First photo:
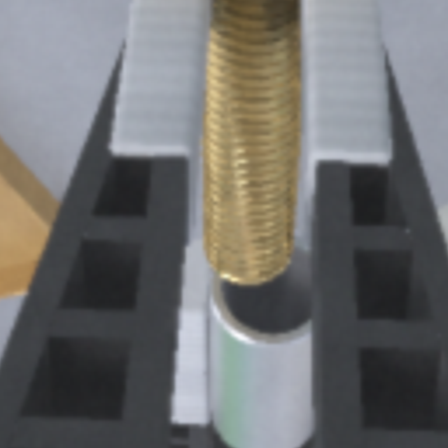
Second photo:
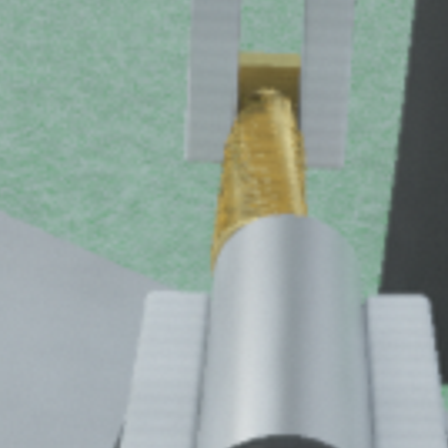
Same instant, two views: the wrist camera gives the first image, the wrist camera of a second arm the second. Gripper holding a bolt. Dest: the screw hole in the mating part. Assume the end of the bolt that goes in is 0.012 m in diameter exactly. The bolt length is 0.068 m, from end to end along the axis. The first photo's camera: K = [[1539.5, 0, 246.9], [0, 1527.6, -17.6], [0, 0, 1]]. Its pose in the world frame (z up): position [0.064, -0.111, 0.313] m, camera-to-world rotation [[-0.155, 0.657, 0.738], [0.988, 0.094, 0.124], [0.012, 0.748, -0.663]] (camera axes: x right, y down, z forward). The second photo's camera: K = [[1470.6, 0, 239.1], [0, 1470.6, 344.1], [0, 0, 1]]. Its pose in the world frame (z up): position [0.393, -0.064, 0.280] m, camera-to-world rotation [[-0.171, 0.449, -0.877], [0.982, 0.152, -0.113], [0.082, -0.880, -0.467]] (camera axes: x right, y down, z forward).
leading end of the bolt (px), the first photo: (248, 247)
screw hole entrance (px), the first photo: (272, 286)
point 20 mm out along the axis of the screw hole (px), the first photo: (277, 215)
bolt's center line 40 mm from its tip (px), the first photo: (254, 41)
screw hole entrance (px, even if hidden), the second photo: (287, 278)
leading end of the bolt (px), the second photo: (258, 265)
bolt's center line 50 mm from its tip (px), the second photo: (265, 141)
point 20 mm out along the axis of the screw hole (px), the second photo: (289, 198)
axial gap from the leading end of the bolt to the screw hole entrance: 7 mm
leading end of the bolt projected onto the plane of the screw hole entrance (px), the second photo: (257, 294)
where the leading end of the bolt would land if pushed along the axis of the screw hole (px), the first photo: (247, 269)
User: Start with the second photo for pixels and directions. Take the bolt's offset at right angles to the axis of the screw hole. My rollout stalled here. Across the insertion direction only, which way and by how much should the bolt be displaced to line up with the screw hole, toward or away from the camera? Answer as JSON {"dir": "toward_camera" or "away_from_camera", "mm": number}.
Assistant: {"dir": "toward_camera", "mm": 2}
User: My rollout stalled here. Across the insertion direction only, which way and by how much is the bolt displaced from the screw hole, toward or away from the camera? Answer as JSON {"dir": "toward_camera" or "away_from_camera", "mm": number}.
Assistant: {"dir": "away_from_camera", "mm": 2}
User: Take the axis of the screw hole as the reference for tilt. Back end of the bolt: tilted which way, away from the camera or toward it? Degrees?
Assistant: Away from the camera, 8°
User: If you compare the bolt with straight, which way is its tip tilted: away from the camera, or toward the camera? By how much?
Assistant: Toward the camera, 8 degrees
